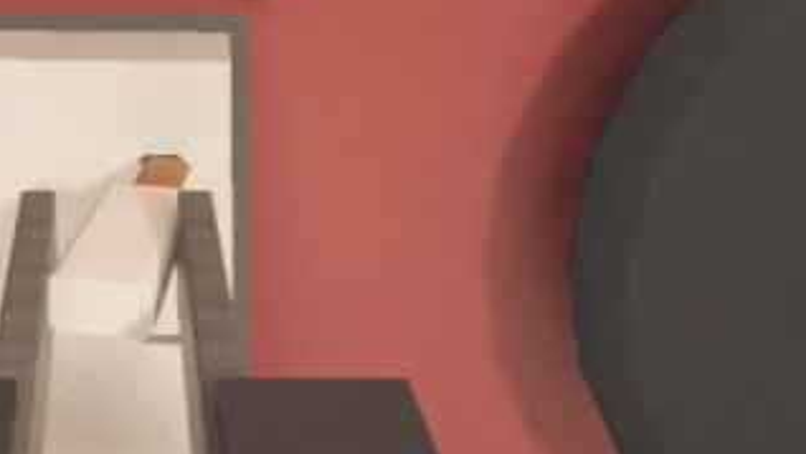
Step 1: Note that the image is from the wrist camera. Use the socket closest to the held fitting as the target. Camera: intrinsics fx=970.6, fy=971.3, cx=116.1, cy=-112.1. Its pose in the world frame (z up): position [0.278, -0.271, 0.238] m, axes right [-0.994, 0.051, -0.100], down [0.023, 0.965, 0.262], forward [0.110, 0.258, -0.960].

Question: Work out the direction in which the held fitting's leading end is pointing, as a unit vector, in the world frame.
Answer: [-0.13, 0.16, -0.98]

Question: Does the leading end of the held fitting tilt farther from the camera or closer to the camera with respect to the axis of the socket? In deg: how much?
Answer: 2.1 degrees closer

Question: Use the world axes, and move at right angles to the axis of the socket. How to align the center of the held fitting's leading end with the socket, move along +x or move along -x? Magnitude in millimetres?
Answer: 1.0 mm +x

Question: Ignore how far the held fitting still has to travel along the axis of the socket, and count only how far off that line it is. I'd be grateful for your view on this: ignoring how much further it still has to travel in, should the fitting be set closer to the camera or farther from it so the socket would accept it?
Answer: farther

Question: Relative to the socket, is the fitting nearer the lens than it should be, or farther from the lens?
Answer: Nearer

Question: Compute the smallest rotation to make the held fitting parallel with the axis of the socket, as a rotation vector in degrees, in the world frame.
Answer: [1, -7, -1]

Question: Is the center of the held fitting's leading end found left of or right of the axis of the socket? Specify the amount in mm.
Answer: 0.8 mm right

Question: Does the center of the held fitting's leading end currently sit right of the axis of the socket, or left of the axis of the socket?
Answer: right

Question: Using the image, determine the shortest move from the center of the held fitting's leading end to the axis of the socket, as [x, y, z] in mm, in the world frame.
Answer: [1.0, 0.6, 0.1]

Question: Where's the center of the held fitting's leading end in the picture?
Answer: x=168, y=160

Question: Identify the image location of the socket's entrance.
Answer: x=161, y=159

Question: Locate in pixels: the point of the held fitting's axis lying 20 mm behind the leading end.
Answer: x=133, y=233

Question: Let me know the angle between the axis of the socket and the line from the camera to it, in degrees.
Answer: 20.9

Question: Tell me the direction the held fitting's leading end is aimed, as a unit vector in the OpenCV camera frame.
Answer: [0.23, -0.11, 0.97]

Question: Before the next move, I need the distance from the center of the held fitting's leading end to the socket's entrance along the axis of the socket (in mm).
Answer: 2.2

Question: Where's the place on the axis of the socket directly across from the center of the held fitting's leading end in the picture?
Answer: x=160, y=166

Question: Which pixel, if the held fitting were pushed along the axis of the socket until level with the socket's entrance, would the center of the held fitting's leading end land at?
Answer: x=169, y=154
